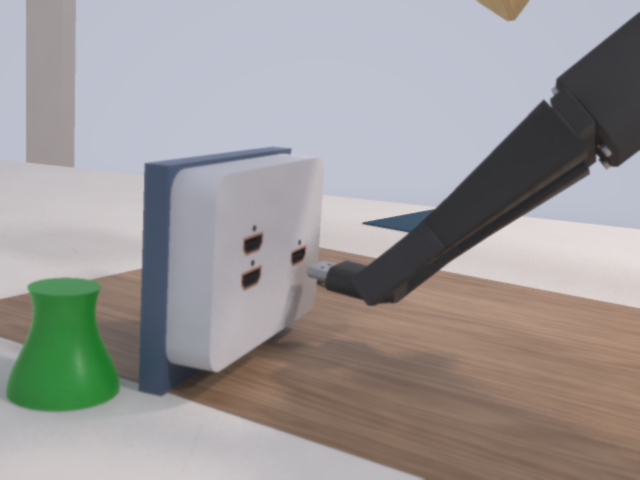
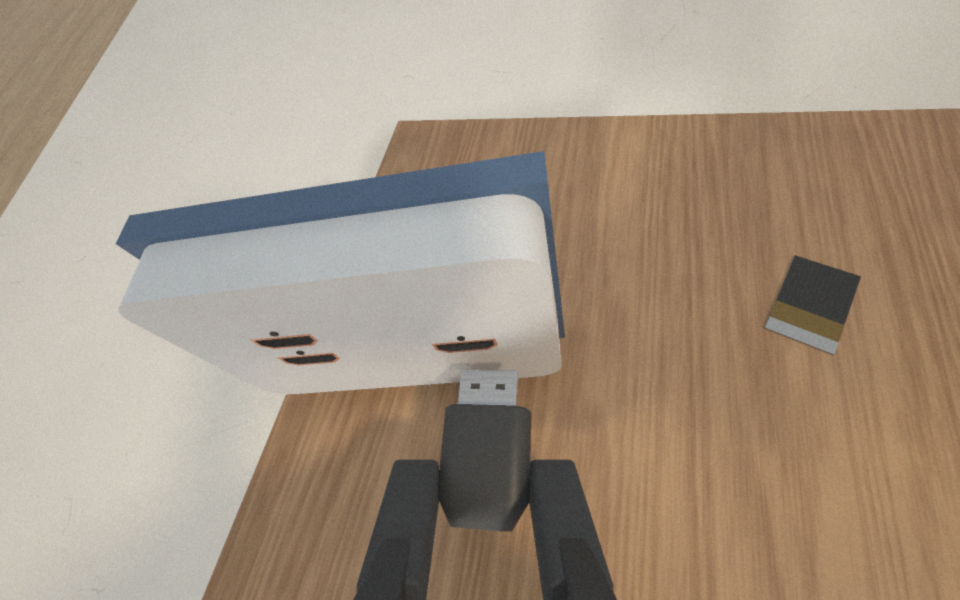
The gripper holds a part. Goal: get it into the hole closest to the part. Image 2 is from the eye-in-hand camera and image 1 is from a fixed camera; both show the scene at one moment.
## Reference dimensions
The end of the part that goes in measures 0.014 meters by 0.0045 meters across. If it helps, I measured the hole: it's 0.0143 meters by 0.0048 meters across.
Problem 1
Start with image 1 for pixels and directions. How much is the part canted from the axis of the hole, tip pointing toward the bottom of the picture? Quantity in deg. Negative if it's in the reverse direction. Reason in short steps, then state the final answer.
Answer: Tip at [314, 269]
30 mm back along its center line: [388, 288]
If it were straight, that would be at [391, 280]
The difference has a component of 8.6 px toward the bottom of the picture
At about 2.74 px/mm, that's 8.6 / 2.74 = 3.1 mm
Its tail end leans asin(3.1 / 30) = 6° that way, so its tip points toward the top of the picture
Answer: -6
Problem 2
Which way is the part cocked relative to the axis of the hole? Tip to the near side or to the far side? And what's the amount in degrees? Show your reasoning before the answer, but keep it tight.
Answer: If it were straight, the part would be seen about 71° from end-on
It's seen about 67° from end-on
Its tail end leans 71 - 67 = 4° to the near side, so its tip points to the far side
Answer: Far side, 4 degrees
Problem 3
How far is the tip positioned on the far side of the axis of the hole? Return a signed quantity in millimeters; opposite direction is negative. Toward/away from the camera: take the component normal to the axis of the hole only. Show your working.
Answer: Image 1: tip at [314, 269], hole at [298, 255]
Image 2: tip at [490, 371], hole at [465, 346]
Let g be the gap along the axis, d the offset away from image 1's camera, and s the offset downward in image 1
s ≈ 4.0 mm
In image 1 it looks 6.9 mm out along the axis: 0.94 g + 0.35 d = 6.9
In image 2 it looks 6.2 mm across the axis (right is positive): 1.0 d = 6.2
Solving: g = 5.0 mm, d = 6.2 mm
Answer: 6.2
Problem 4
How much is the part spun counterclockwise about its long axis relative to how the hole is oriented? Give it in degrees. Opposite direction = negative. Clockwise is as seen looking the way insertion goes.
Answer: 0
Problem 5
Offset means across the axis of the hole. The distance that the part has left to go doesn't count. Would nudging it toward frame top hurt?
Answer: No
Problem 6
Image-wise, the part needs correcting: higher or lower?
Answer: Higher
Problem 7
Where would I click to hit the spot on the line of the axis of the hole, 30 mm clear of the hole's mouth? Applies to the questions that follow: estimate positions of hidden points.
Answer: [375, 266]
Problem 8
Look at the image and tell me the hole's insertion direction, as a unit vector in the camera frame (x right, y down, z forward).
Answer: [-0.94, -0.13, 0.32]
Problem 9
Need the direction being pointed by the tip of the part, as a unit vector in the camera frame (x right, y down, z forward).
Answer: [-0.89, -0.22, 0.39]
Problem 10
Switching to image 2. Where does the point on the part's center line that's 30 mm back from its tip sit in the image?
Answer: [482, 503]
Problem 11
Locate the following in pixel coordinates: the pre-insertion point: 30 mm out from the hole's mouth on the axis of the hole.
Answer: [464, 475]
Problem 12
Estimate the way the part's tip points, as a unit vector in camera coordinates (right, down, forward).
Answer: [0.07, -0.91, 0.41]
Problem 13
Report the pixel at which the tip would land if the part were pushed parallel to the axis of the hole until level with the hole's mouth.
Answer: [490, 352]
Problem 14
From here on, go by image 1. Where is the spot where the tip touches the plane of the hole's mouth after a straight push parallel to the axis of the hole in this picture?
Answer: [302, 267]
